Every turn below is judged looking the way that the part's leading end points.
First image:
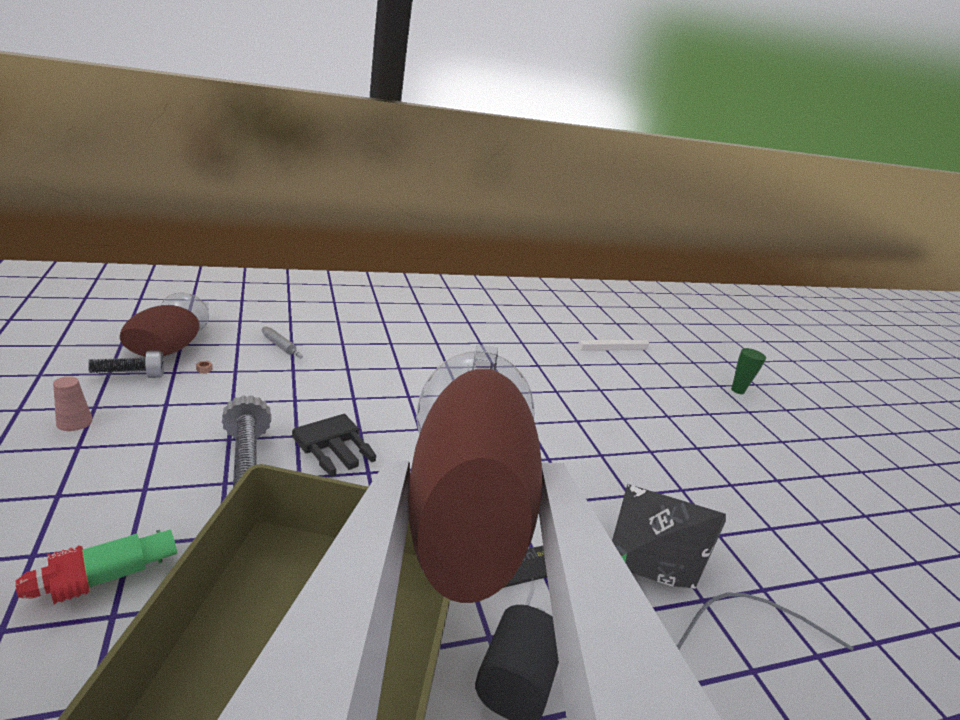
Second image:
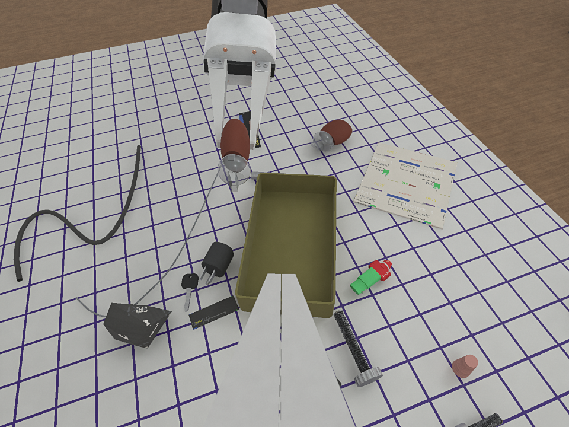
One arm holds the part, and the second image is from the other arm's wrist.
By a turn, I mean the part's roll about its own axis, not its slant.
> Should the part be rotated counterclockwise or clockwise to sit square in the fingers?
counterclockwise
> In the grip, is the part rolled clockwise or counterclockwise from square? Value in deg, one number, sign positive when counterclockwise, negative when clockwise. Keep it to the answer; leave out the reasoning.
-8
